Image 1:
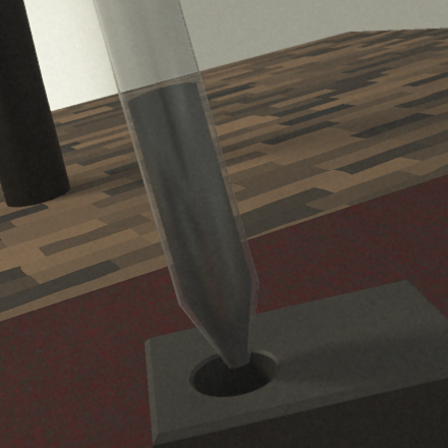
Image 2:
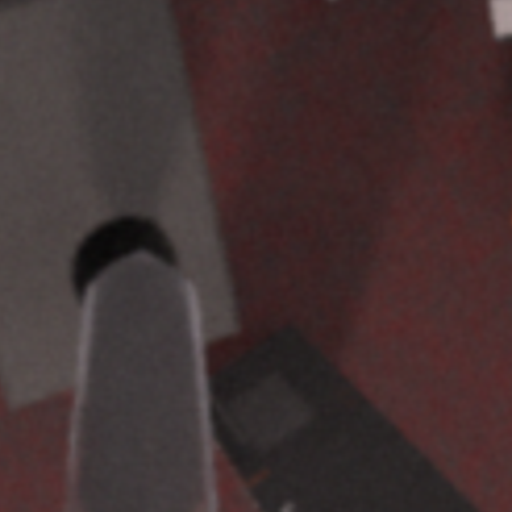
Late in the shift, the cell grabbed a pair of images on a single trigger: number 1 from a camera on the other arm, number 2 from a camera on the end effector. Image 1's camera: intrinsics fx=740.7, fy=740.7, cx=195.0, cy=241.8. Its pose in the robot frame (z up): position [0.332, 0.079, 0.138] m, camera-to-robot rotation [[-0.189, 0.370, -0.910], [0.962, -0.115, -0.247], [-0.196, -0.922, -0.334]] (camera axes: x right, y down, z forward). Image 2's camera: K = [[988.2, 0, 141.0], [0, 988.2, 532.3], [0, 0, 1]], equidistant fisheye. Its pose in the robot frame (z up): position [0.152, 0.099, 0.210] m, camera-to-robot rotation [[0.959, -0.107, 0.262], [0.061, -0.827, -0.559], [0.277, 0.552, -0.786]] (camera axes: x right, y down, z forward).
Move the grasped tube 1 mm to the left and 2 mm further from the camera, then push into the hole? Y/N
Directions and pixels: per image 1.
No. Swing the grasped tube's back end 4.3 degrees to the right and 17.0 degrees nearer to the camera, pivoting on its tip. Then make that move, and guide it straight in.

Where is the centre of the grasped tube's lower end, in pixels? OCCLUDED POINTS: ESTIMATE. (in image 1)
(239, 364)

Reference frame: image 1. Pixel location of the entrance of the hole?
(234, 371)

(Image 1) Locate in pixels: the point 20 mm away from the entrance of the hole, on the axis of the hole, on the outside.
(216, 286)

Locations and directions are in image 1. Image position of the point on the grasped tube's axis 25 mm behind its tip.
(206, 250)

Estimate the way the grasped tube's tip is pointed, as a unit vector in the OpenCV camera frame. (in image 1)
[0.27, 0.96, 0.04]

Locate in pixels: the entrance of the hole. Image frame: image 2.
(126, 269)

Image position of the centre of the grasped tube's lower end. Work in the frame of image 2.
(141, 263)

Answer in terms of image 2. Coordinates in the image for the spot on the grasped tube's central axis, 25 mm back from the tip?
(141, 341)

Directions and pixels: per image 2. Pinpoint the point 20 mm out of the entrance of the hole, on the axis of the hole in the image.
(161, 312)

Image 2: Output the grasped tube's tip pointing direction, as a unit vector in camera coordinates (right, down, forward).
[0.00, -0.67, 0.74]

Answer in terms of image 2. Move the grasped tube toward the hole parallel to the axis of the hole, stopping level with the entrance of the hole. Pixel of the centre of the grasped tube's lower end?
(137, 259)

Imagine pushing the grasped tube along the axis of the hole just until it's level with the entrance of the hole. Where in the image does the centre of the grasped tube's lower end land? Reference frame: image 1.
(241, 375)
